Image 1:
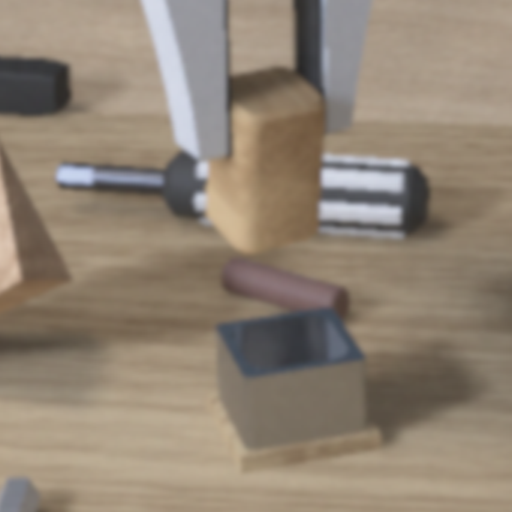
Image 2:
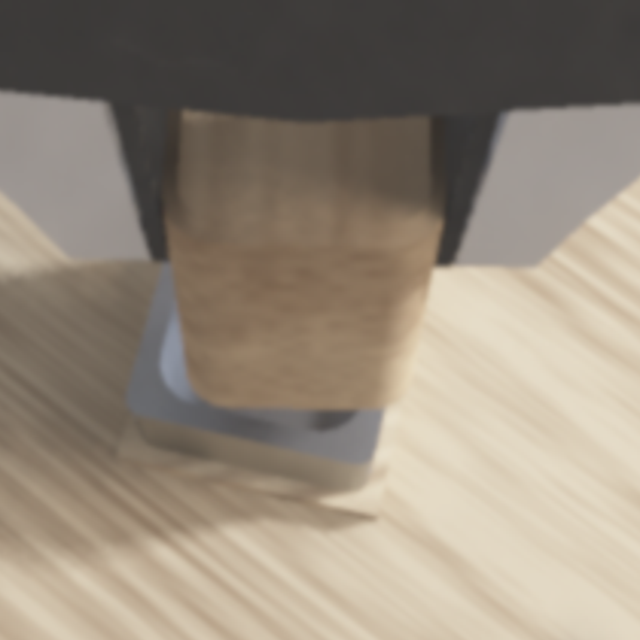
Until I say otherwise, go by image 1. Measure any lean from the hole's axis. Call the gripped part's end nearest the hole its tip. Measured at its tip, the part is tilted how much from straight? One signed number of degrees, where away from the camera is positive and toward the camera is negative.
+8°
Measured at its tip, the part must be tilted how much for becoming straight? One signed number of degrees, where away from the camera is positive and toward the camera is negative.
-8°
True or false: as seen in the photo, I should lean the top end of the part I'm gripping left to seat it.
True
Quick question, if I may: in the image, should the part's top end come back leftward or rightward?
It should come back 4° leftward.
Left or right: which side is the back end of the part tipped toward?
Right
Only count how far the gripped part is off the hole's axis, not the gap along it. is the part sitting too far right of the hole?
no
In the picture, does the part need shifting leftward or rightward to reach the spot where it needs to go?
It needs shifting rightward.
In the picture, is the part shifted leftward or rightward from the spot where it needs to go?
It's shifted leftward.
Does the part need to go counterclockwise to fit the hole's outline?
No
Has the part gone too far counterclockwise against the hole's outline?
Yes
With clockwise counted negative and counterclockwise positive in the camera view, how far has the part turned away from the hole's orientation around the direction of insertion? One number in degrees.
+12°
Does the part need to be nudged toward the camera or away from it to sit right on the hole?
Toward it
